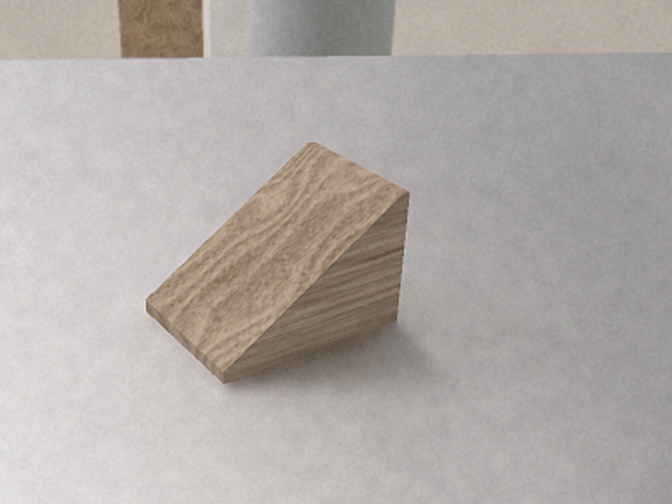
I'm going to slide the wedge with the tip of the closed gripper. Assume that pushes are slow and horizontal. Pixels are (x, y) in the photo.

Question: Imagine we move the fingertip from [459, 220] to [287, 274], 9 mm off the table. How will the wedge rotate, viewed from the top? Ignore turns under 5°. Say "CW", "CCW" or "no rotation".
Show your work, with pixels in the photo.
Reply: In the photo, it goes mostly left.
The center of mass is at [294, 266]. Projected to the push's height, it's at [294, 272].
The push's line passes through the center of mass.
Pushing left, through the center of mass, slides it with almost no turn.
Answer: no rotation
